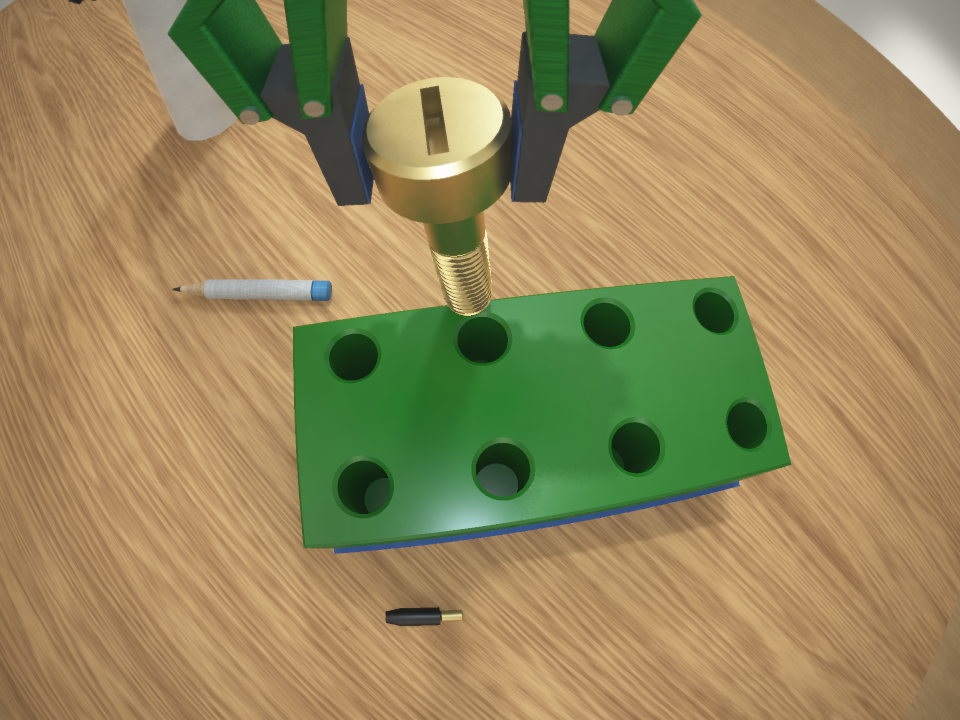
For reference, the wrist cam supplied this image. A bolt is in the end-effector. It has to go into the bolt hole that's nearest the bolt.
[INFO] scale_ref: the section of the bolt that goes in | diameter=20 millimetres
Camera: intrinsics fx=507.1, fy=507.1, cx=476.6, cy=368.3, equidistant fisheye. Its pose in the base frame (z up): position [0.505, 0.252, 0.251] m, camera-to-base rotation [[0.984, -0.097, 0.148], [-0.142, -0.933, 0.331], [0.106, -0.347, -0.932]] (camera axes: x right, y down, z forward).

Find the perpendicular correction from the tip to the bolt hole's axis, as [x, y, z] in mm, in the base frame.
[3.6, -16.2, 0.3]
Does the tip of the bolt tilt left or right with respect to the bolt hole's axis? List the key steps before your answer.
Tip at [468, 295]
50 mm back along its center line: [454, 223]
If it were straight, that would be at [467, 222]
The difference has a component of 13.5 px left
At about 3.13 px/mm, that's 13.5 / 3.13 = 4.3 mm
Its tail end leans asin(4.3 / 50) = 5° that way, so its tip points right
Answer: right
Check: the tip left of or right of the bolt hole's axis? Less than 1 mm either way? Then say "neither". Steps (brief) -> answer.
Tip at [468, 295], bolt hole at [482, 338]
Gap along the axis ≈ 7.8 mm
Pushed straight in, it lands at [468, 304]
Its miss has a component of 14.8 px left
Scale that way ≈ 2.42 px/mm
Offset = 14.8 / 2.42 = 6.1 mm
Answer: left
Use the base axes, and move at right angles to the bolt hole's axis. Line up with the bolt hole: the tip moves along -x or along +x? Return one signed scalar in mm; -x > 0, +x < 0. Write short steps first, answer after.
Move right ≈ 6.1 mm, along [0.98, -0.16, 0.09]
Move farther from the camera ≈ -15.4 mm, along [0.16, 0.99, 0.02]
x: 6.1 × 0.98 + -15.4 × 0.16 = 3.5 mm
Answer: -3.5
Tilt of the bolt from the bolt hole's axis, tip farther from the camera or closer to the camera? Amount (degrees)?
0 degrees
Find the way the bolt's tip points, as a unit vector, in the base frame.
[0.18, -0.01, -0.98]
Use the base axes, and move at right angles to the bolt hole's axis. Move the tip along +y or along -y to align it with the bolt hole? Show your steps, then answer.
Move right ≈ 6.1 mm, along [0.98, -0.16, 0.09]
Move farther from the camera ≈ -15.4 mm, along [0.16, 0.99, 0.02]
y: 6.1 × -0.16 + -15.4 × 0.99 = -16.2 mm
Answer: -y
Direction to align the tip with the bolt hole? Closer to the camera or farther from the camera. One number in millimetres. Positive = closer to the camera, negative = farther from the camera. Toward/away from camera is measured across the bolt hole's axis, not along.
15.4
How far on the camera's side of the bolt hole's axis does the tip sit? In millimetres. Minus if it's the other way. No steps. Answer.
-15.4
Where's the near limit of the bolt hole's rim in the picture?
[482, 361]
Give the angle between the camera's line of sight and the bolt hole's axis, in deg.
23
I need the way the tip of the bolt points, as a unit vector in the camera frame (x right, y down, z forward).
[0.08, 0.33, 0.94]
